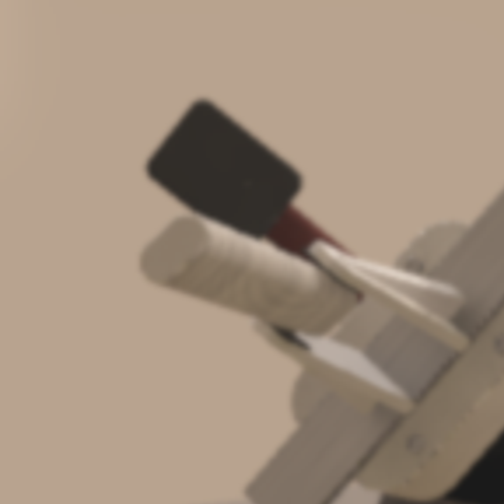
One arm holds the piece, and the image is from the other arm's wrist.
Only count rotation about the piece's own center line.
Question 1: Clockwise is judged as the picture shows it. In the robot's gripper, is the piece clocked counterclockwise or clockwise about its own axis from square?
clockwise
